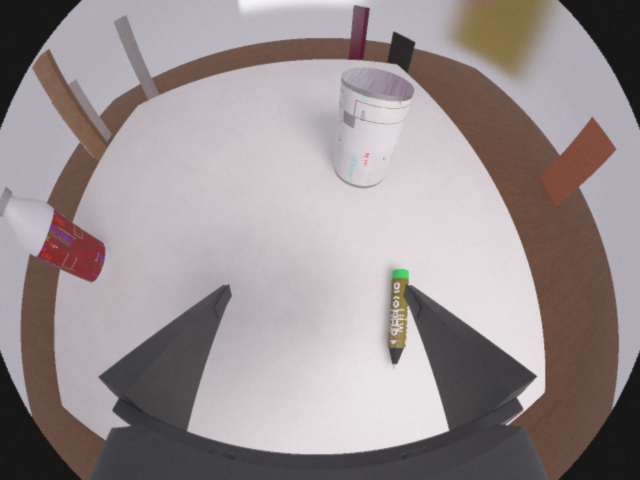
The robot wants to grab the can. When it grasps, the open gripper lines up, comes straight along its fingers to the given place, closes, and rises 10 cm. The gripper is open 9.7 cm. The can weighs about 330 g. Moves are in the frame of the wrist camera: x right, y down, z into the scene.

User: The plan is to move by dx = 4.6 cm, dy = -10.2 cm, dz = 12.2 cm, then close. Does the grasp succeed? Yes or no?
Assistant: No
